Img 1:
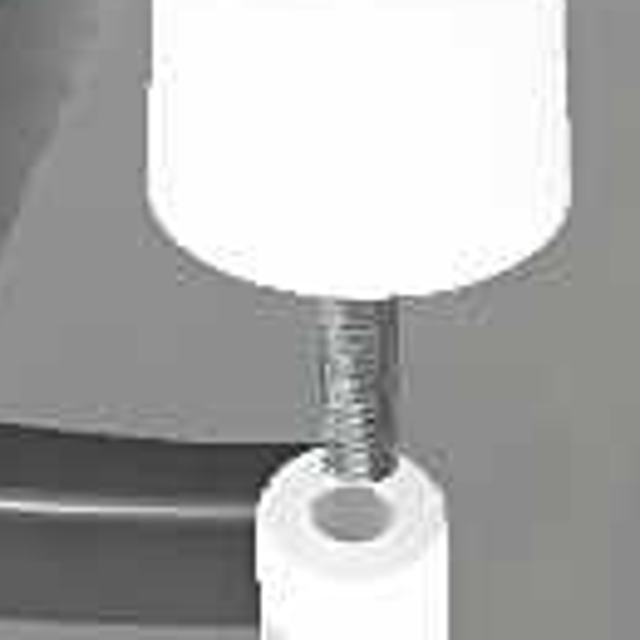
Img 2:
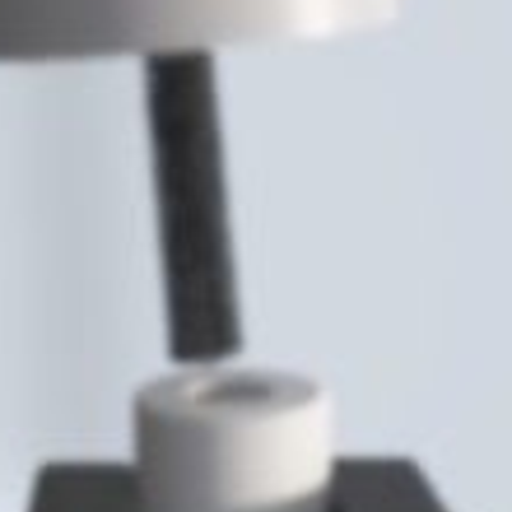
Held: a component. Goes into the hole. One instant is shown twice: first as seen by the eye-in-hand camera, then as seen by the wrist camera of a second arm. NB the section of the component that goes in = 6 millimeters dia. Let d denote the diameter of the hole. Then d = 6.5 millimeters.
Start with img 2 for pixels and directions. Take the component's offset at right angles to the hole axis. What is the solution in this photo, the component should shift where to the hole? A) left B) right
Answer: B
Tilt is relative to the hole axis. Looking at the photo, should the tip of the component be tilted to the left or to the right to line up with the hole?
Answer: To the left.
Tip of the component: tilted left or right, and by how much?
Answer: Right by 5°
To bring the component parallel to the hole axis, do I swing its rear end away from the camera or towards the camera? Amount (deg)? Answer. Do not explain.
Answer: Towards, 1°
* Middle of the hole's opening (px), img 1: [352, 509]
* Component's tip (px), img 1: [359, 464]
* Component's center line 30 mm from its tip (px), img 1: [357, 89]
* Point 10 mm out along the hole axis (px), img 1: [350, 394]
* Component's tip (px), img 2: [206, 356]
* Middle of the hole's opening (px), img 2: [230, 391]
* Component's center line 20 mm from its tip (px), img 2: [179, 82]
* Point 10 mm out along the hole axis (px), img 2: [229, 256]
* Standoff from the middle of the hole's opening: 2.5 mm
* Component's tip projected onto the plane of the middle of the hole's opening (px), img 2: [206, 388]
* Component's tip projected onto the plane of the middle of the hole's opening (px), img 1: [360, 491]
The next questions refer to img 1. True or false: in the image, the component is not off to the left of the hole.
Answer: True
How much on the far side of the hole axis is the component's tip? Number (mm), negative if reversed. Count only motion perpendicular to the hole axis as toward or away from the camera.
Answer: 1.7
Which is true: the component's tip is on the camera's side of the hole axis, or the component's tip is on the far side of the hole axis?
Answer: Far side
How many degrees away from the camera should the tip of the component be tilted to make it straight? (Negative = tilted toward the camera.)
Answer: 5°
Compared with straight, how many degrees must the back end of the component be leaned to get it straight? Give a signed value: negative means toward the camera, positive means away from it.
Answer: -5°
